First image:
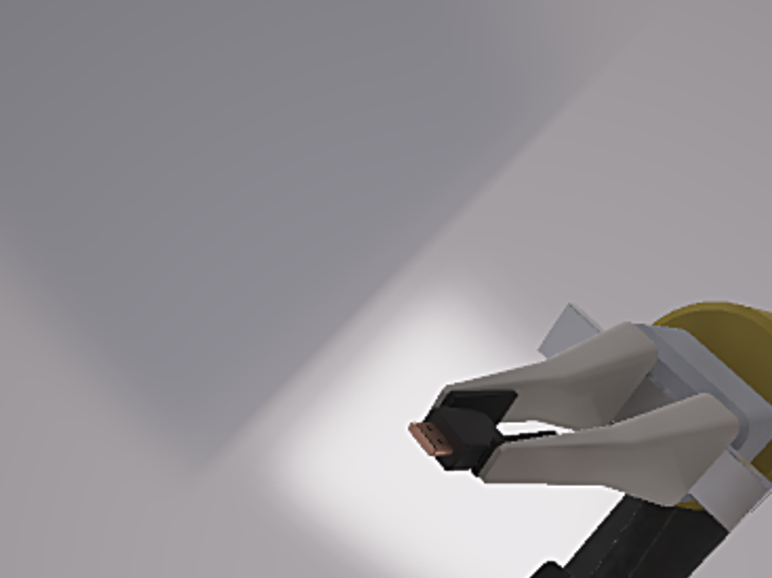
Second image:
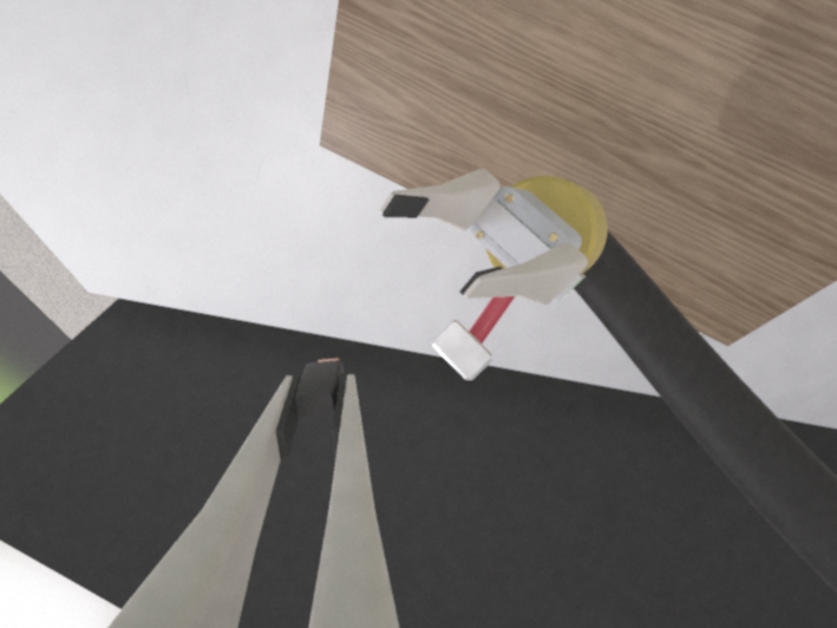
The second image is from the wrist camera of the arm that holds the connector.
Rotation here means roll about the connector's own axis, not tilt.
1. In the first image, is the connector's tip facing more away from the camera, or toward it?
toward
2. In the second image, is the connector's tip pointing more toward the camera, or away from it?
away
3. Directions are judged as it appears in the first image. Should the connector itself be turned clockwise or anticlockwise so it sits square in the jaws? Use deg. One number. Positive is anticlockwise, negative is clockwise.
5
